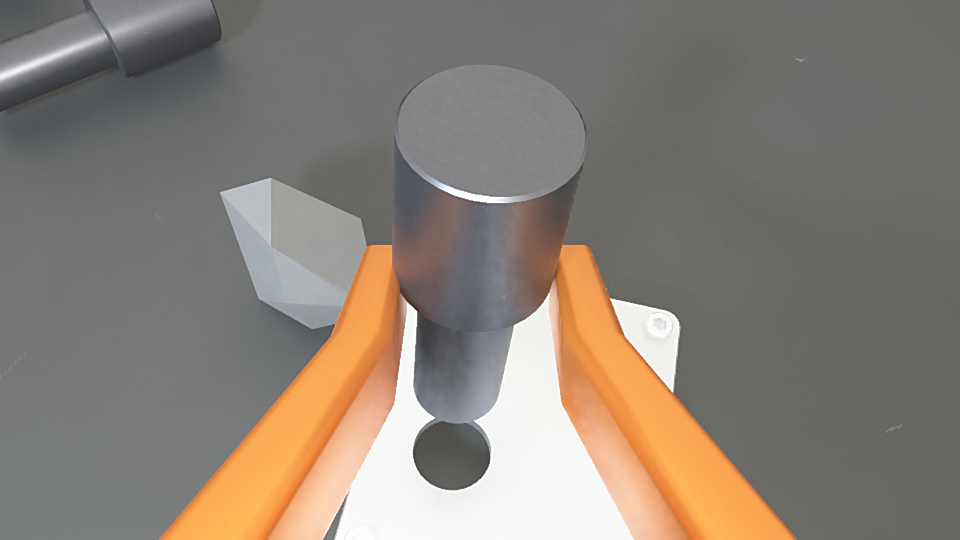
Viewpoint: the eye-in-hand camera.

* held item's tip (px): (456, 384)
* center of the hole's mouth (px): (452, 451)
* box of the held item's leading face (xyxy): [413, 347, 500, 423]
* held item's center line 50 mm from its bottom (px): (479, 216)
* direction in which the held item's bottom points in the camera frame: [-0.09, 0.60, 0.80]
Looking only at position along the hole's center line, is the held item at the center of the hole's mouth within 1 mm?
no
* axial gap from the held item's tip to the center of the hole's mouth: 28.2 mm
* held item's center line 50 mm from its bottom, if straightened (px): (472, 244)
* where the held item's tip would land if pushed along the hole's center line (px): (450, 435)
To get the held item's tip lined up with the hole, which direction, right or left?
right
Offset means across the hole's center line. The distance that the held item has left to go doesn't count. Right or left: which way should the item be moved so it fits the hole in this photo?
right
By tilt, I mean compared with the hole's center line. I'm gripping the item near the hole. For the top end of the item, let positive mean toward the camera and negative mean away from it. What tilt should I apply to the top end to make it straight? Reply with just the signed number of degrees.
6
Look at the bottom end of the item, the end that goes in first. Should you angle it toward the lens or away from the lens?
away
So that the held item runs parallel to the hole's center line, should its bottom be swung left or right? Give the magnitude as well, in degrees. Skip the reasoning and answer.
right, 1°
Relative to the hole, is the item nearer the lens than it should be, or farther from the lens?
Farther
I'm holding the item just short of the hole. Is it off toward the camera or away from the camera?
It's off away from the camera.
